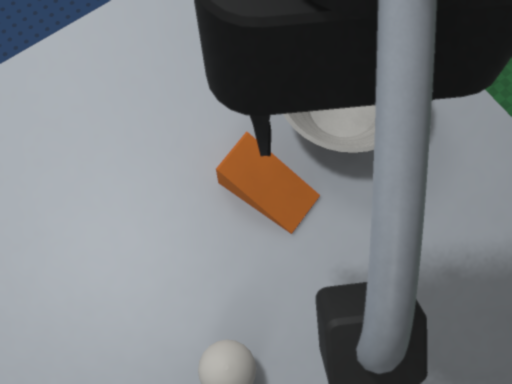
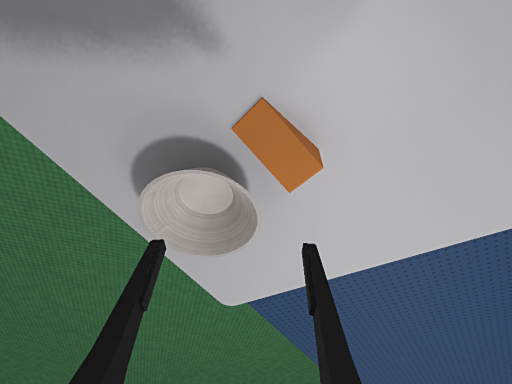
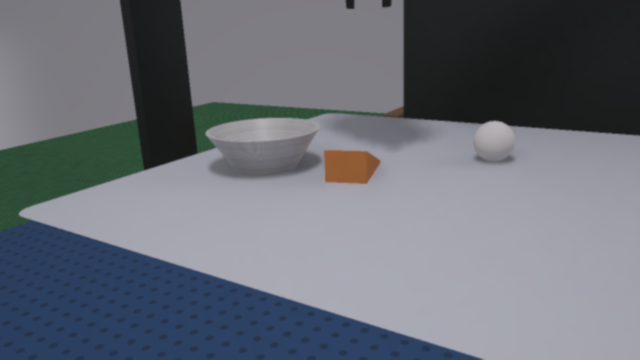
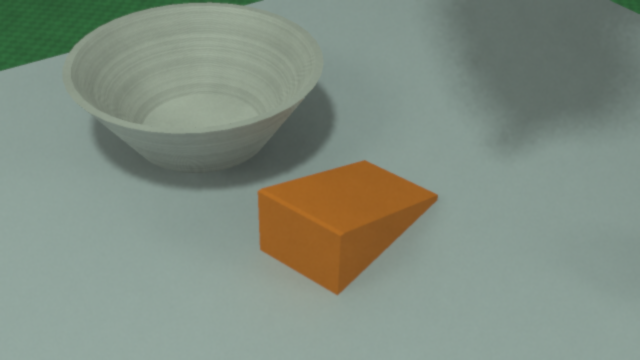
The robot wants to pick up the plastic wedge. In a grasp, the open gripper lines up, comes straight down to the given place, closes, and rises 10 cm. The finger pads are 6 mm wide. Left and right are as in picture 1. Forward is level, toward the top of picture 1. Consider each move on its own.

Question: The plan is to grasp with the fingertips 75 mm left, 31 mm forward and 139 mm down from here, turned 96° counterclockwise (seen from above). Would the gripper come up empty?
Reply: Yes.

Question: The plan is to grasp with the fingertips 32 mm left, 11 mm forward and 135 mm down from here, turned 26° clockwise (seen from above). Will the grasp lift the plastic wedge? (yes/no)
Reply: no

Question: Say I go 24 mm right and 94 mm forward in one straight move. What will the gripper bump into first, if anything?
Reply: Nothing
